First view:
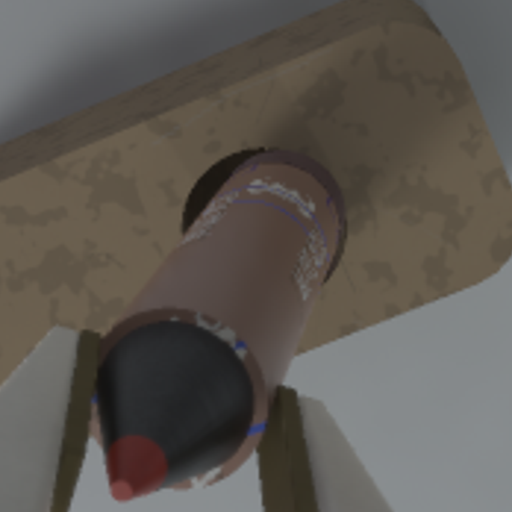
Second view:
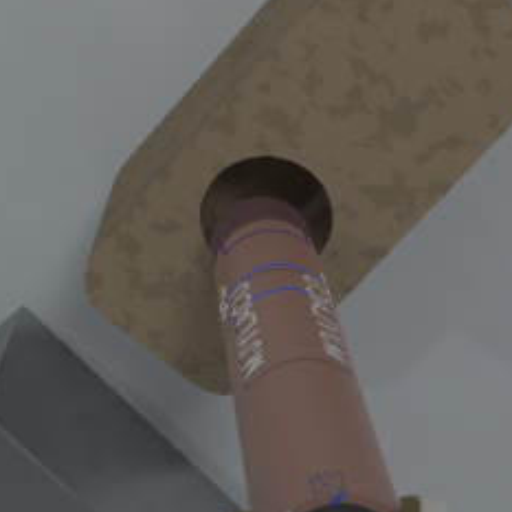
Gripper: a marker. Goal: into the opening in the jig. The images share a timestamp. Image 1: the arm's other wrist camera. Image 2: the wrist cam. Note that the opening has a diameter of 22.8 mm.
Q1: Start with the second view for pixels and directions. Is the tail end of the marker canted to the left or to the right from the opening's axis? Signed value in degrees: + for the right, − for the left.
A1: 8

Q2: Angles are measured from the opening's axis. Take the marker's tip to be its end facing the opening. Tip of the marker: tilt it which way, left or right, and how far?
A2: 8° to the right

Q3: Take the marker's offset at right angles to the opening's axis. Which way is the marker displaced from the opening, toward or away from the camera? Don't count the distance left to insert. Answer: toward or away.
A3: away

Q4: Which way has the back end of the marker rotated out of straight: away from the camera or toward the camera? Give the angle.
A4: Toward the camera, 2°

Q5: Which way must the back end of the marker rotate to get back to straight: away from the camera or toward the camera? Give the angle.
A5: Away from the camera, 2°
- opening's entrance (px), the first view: [264, 228]
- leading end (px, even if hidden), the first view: [283, 210]
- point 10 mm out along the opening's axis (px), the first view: [264, 248]
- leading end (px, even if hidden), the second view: [260, 241]
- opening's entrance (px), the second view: [266, 217]
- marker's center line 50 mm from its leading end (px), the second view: [299, 407]
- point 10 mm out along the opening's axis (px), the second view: [264, 245]
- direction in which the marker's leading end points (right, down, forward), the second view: [-0.10, -0.22, 0.97]
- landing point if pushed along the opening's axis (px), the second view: [260, 237]
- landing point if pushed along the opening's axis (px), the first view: [283, 208]

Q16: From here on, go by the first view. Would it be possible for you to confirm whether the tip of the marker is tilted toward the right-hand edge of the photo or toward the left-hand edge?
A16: It is tilted toward the right-hand edge.

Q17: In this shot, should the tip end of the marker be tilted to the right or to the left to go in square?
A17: It should be tilted to the left.

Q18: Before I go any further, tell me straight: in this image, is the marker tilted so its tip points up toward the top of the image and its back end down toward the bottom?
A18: No

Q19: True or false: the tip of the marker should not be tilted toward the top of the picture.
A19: False
